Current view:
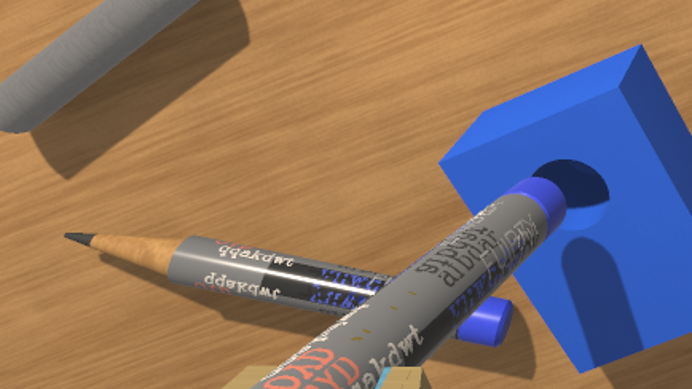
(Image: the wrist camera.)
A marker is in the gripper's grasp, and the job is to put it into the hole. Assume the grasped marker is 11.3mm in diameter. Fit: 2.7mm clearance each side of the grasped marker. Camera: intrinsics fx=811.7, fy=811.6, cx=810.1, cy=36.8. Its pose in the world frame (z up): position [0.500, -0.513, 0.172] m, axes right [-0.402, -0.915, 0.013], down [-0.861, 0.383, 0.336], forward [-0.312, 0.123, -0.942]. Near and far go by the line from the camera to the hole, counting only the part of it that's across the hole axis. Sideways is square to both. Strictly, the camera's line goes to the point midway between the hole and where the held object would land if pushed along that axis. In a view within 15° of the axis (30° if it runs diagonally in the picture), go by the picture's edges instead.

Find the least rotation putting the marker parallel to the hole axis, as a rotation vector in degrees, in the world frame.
[0, -12, 0]

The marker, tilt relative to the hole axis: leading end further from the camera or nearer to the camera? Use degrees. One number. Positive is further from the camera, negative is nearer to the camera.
8

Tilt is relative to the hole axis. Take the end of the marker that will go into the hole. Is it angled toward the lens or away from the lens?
Away from the lens

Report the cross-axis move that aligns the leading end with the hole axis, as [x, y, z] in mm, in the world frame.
[-5.3, 0.2, 0.0]

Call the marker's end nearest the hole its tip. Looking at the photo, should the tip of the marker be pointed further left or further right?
It should be pointed further left.

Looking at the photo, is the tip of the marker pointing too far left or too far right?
It's pointing too far right.

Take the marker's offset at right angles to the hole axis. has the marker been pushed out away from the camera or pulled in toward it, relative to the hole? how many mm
pulled in toward the camera, 3 mm

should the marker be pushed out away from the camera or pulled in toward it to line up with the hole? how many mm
pushed out away from the camera, 3 mm

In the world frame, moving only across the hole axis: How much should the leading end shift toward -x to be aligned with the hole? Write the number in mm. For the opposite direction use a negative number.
5

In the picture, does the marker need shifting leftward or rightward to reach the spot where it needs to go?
It needs shifting rightward.
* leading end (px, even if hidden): x=539, y=204
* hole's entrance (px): x=568, y=195
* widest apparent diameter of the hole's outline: 83 px
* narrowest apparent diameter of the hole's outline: 70 px
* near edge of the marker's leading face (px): x=550, y=184
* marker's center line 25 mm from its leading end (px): x=477, y=258
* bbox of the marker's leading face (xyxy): [515, 180, 563, 227]
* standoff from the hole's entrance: 11 mm
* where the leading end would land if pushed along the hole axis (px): x=556, y=174
